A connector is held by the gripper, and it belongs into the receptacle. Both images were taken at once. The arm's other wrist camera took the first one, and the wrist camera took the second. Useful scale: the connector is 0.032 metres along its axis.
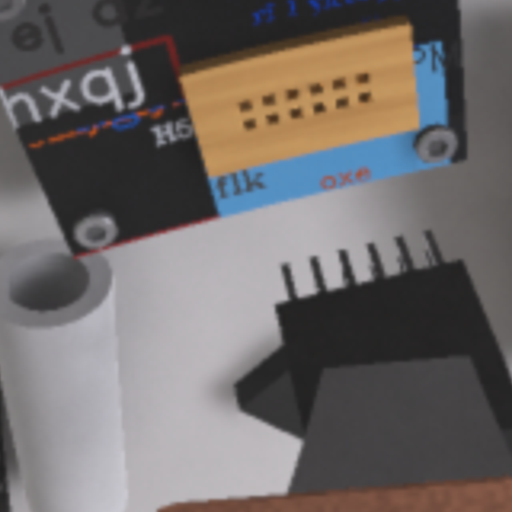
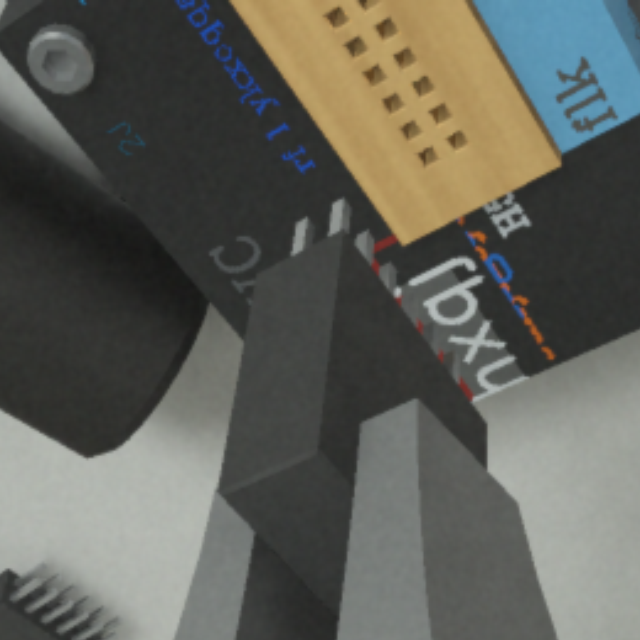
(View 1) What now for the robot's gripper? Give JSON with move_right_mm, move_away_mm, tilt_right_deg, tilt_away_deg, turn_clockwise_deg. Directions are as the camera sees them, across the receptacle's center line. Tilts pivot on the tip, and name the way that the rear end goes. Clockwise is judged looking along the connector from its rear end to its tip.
{"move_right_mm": 0.1, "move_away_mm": 0.0, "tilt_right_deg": 0, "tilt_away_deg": 0, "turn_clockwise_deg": 0}
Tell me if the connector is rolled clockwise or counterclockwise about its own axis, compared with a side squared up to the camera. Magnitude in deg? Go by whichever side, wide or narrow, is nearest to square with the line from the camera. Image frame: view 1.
Clockwise, 6.2°
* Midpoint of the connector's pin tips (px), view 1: (358, 259)
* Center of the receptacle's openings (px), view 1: (305, 102)
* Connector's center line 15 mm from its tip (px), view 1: (387, 349)
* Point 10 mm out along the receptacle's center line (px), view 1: (318, 140)
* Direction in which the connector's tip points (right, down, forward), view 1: [-0.22, -0.81, 0.54]
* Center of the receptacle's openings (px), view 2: (399, 82)
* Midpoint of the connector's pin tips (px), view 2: (381, 293)
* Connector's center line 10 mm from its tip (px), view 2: (375, 369)
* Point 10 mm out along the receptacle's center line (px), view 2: (394, 134)
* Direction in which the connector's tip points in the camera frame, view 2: [0.08, -0.74, 0.66]
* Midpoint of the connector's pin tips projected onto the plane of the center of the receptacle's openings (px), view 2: (399, 83)
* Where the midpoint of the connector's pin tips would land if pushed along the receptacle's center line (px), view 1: (305, 102)
